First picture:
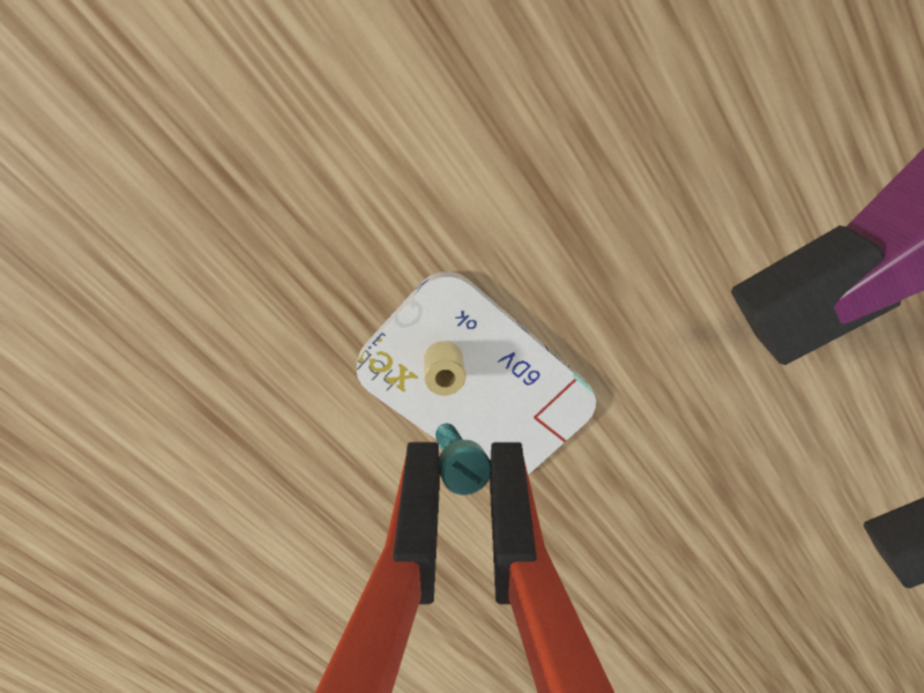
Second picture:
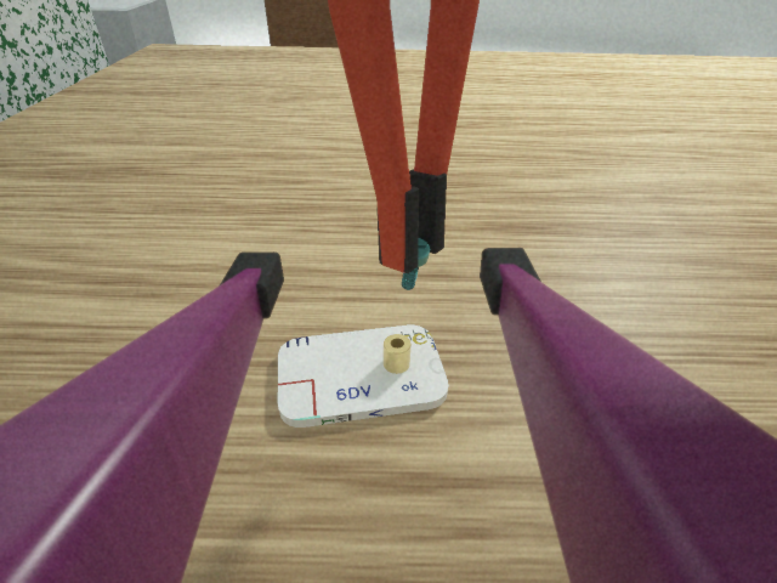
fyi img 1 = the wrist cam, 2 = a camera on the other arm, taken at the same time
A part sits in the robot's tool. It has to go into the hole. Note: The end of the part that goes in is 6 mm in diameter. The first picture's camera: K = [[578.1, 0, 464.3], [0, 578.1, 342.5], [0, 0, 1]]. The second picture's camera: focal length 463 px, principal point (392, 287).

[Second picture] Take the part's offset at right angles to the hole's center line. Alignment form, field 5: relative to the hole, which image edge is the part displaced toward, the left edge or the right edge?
Right edge
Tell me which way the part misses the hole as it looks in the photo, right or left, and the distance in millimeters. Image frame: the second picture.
Right, 3.6 millimeters
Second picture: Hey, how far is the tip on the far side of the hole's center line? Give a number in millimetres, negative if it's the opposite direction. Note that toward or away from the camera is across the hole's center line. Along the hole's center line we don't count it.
-0.6
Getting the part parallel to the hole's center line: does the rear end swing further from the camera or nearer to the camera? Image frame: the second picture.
further
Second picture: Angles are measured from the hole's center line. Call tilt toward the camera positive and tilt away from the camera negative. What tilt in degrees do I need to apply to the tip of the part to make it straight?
+14.2°
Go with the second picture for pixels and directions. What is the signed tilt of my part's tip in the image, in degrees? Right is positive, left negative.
-5.0°
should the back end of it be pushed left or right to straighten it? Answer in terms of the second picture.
left
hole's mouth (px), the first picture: (445, 378)
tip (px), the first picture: (445, 433)
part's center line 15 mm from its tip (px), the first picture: (458, 456)
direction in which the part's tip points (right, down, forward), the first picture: [-0.23, -0.21, 0.95]
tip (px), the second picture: (408, 284)
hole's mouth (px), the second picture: (397, 343)
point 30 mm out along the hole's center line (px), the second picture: (399, 294)
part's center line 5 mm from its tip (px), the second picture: (409, 277)
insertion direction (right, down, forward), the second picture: [-0.02, 0.78, 0.62]
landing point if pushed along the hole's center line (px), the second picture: (405, 344)
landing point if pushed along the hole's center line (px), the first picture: (440, 369)
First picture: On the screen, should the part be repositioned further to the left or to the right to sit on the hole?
It should be repositioned further to the right.
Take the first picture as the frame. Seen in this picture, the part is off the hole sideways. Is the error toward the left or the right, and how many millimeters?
Toward the left, 1.3 mm
